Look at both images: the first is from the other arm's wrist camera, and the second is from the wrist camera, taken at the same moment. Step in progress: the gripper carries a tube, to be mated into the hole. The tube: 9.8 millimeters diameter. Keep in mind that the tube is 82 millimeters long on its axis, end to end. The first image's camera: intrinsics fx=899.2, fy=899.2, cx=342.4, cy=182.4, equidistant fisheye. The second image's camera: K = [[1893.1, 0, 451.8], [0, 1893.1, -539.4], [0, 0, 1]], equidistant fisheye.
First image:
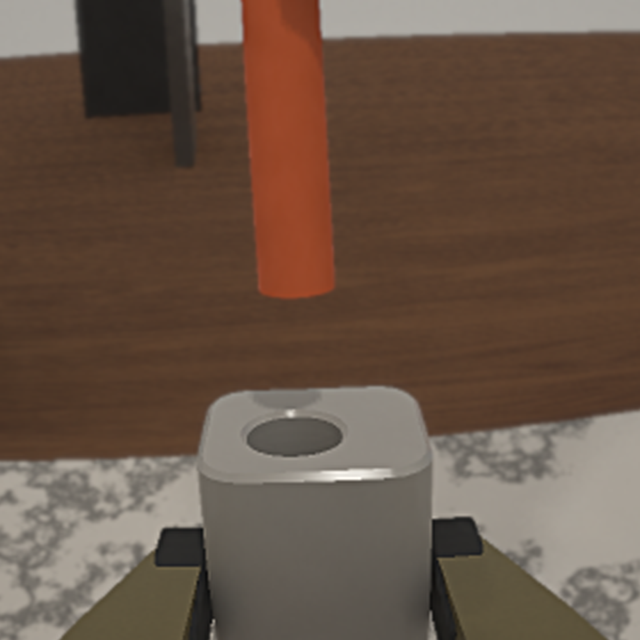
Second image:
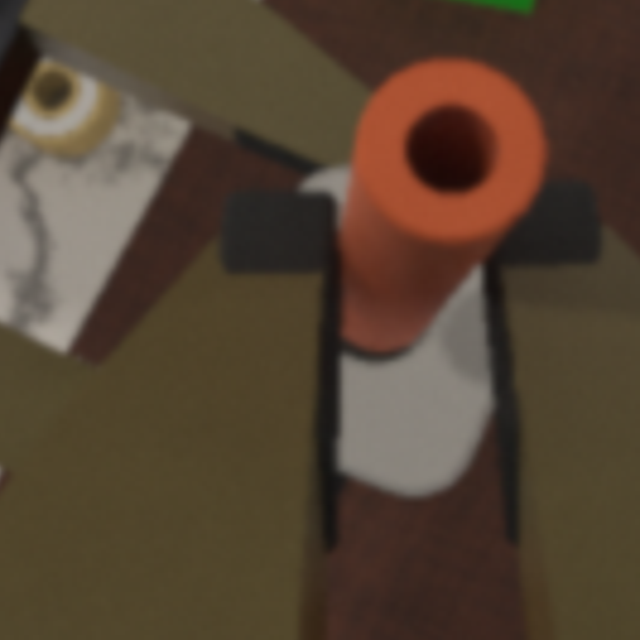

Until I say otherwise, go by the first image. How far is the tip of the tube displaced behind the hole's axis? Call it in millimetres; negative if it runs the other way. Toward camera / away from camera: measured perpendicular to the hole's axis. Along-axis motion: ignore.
1.0
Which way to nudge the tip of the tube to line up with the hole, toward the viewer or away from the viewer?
toward
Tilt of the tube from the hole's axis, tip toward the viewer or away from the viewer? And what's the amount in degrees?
toward, 1.8°
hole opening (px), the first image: (294, 431)
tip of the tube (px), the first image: (297, 287)
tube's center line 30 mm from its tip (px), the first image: (283, 51)
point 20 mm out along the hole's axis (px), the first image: (288, 290)
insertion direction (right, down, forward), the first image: [0.02, 0.98, 0.18]
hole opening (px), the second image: (375, 301)
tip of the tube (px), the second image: (381, 299)
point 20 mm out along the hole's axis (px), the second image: (375, 284)
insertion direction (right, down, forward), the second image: [-0.04, 0.50, 0.86]
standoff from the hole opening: 20.1 mm
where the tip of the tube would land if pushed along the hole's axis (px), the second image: (380, 315)
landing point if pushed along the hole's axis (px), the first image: (302, 428)
